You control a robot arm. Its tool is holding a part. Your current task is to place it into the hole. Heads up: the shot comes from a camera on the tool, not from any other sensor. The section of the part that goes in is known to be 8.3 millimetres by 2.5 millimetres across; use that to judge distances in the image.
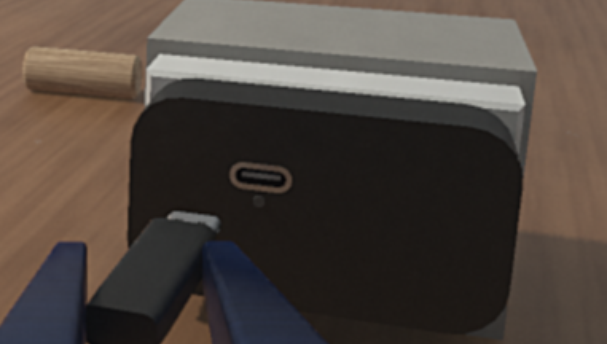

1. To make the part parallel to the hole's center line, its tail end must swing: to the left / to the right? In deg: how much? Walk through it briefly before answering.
Tip at (195,221)
30 mm back along its center line: (134,308)
If it were straight, that would be at (154,307)
The difference has a component of 18.3 px to the left
At about 7.73 px/mm, that's 18.3 / 7.73 = 2.4 mm
Its tail end leans asin(2.4 / 30) = 5° that way, so its tip points to the right
Answer: right, 5 deg

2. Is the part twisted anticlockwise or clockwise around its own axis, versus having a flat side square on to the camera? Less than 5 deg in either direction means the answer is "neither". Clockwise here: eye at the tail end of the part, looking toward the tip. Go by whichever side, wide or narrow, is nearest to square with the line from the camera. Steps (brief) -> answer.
Across its tip, its midline runs from (170,217) to (221,224)
Square to the camera, that would run from (173,205) to (217,236)
So it's rolled about 31° anticlockwise
Answer: anticlockwise

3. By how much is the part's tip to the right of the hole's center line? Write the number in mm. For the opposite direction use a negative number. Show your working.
Tip at (195,221), hole at (260,177)
Gap along the axis ≈ 22.8 mm
Pushed straight in, it lands at (218,172)
Its miss has a component of 40.9 px to the left
Scale that way ≈ 5.86 px/mm
Offset = 40.9 / 5.86 = 7.0 mm
Answer: -7.0

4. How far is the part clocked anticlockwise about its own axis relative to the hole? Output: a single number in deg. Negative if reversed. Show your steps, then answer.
Across its tip, its midline runs from (170,217) to (221,224)
Matched to the hole, that would run from (170,216) to (221,225)
So it's rolled about 2° anticlockwise
Answer: 2

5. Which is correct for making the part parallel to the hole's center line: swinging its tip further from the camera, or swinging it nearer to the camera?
further

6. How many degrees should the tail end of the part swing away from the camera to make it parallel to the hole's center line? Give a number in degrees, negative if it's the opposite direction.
-3
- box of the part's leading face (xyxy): [170, 211, 221, 231]
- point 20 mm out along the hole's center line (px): (244,220)
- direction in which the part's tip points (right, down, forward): [0.39, -0.24, 0.89]
